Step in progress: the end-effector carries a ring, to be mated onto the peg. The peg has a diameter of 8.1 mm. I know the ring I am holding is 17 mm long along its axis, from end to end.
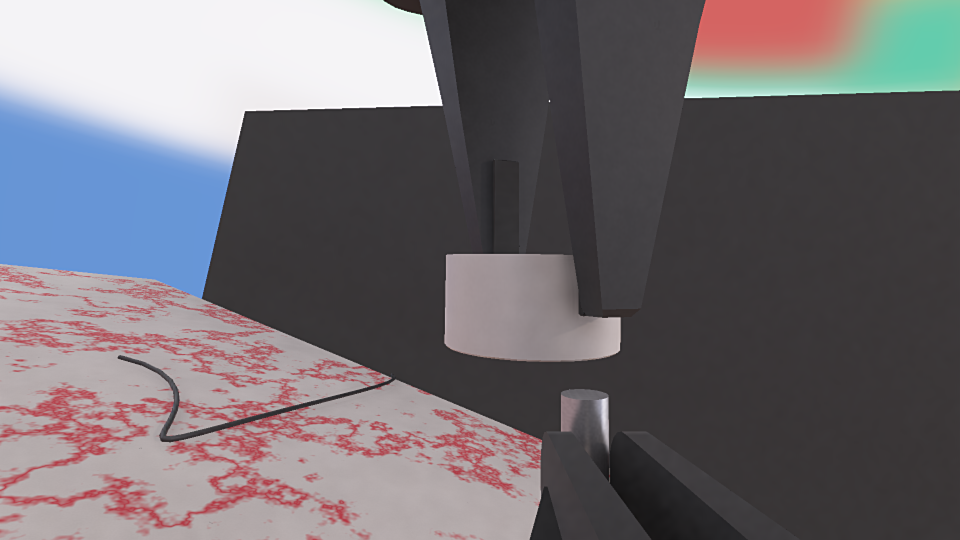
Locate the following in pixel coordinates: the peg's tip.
(584, 394)

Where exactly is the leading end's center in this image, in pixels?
(530, 344)

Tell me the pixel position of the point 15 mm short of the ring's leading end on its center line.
(532, 266)

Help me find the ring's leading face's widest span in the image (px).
175 px

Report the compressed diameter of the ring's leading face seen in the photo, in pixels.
29 px

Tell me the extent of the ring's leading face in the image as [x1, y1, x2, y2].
[444, 332, 619, 362]

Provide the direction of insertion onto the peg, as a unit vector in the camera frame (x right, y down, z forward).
[0.00, 1.00, -0.03]

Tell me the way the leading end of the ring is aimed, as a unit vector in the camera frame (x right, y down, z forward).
[-0.02, 1.00, 0.00]

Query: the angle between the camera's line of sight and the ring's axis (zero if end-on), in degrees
80.7°

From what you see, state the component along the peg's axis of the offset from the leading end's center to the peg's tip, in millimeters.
7.5 mm

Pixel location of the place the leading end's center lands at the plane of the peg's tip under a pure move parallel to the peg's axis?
(530, 383)

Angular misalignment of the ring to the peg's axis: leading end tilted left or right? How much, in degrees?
left, 1.3°

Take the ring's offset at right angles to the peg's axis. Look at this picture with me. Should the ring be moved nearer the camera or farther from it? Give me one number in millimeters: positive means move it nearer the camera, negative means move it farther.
+7.2 mm

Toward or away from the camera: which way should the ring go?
Toward the camera

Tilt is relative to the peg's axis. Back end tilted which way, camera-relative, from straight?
Toward the camera.

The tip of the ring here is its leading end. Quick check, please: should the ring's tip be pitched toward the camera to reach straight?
Yes
